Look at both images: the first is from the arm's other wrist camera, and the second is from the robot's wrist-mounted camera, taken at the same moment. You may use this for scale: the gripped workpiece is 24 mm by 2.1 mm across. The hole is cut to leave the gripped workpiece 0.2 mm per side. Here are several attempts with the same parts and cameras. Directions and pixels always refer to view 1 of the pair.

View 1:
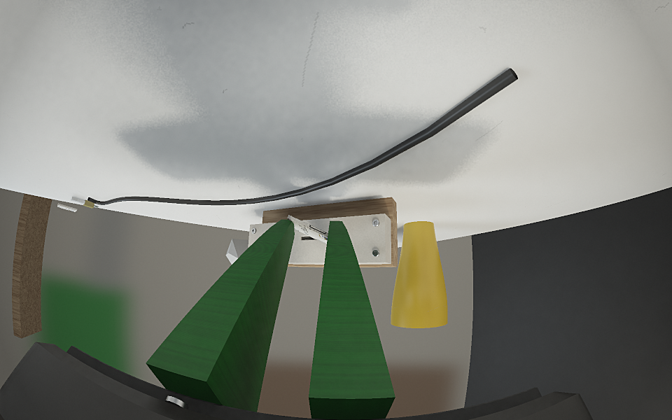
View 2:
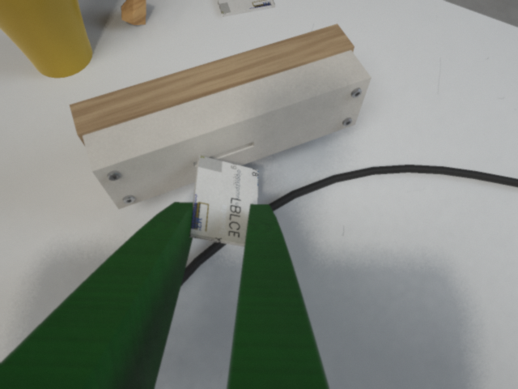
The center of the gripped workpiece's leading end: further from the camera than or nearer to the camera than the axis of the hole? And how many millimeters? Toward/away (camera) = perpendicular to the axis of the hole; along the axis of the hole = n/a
0 mm
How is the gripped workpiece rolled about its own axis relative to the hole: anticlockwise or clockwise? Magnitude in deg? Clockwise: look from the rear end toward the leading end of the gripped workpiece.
clockwise, 23.6°
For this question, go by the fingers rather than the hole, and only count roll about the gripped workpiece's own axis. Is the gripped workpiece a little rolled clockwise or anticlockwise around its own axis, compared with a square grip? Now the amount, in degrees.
clockwise, 23.6°
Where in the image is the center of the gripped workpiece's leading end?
x=313, y=236

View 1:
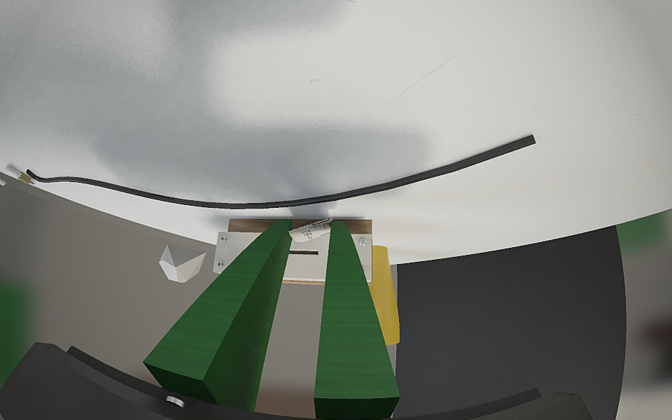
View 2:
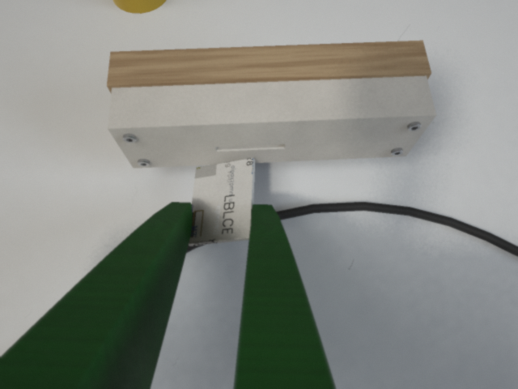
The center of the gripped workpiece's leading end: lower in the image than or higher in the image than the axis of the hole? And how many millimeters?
higher, 10 mm
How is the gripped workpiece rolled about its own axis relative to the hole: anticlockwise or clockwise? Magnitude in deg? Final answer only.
anticlockwise, 20.0°
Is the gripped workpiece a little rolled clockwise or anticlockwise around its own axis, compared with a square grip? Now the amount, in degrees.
anticlockwise, 20.0°
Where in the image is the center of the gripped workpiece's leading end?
x=315, y=236

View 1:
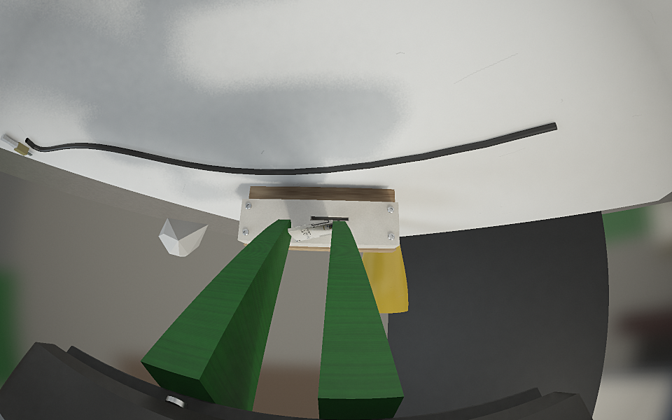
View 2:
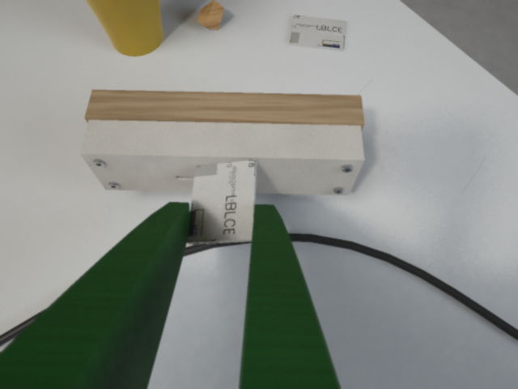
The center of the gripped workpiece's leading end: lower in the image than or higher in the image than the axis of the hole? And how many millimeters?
lower, 12 mm
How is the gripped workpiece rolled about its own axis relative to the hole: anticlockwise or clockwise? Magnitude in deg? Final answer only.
anticlockwise, 13.3°
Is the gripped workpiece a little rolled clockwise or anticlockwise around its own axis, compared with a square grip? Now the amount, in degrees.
anticlockwise, 13.3°
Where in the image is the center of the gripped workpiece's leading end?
x=314, y=236
